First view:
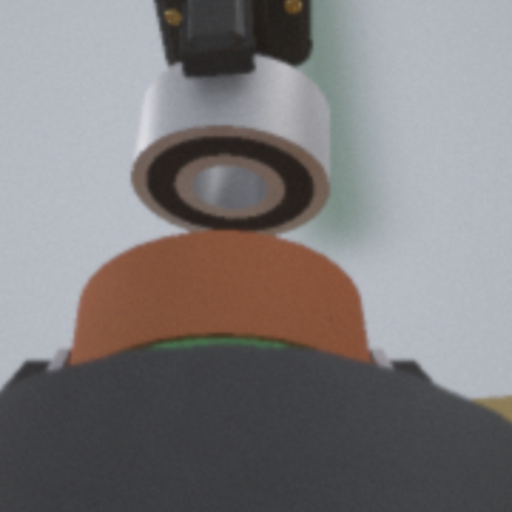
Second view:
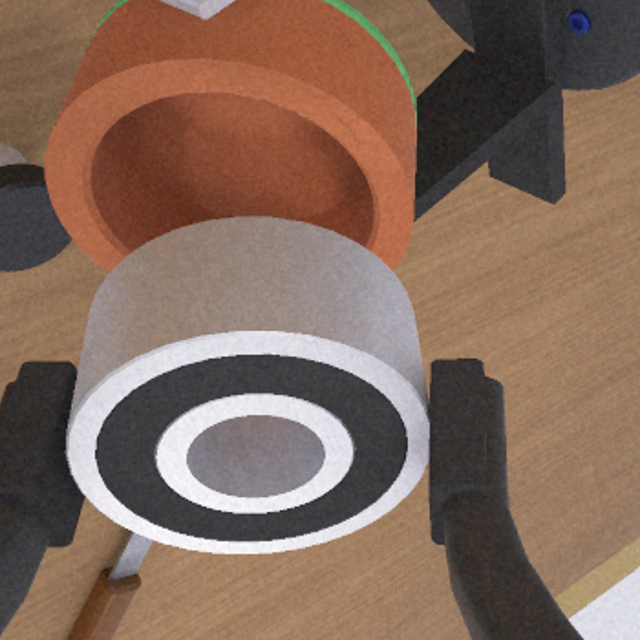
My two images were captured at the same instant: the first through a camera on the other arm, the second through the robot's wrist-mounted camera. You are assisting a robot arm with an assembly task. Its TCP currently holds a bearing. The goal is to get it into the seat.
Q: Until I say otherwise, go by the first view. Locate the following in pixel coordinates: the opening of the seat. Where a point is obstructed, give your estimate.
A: (220, 320)

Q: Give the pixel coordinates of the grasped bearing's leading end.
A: (229, 188)

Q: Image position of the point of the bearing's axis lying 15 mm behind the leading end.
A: (234, 131)

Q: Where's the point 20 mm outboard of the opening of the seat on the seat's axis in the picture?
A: (219, 239)

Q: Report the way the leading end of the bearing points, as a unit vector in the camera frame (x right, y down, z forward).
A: [-0.08, 0.84, -0.53]

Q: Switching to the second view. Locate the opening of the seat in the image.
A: (234, 210)

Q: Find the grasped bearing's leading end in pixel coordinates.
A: (257, 341)

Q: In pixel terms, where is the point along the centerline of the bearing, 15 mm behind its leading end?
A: (257, 432)

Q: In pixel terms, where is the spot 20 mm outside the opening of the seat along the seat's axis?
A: (212, 312)

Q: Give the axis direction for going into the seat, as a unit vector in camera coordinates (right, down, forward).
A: [0.00, -0.77, 0.64]

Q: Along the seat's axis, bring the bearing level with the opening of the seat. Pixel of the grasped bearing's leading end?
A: (281, 195)

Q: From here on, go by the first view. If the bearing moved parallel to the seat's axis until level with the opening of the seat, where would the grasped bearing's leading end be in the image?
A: (231, 297)

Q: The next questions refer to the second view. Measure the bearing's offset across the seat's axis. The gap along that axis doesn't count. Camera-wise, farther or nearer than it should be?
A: Nearer

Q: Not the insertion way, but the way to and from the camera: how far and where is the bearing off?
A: 5 mm too close to the camera

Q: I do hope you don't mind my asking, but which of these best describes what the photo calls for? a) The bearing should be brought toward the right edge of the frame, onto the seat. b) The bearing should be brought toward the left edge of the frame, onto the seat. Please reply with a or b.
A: b

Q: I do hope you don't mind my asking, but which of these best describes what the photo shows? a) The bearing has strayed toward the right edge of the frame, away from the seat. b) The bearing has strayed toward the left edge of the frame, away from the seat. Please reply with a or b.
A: a

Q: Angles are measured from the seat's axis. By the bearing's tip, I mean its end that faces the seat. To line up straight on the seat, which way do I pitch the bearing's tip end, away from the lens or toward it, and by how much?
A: Toward the lens, 8°

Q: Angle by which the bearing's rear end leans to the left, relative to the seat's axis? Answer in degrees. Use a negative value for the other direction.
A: -6
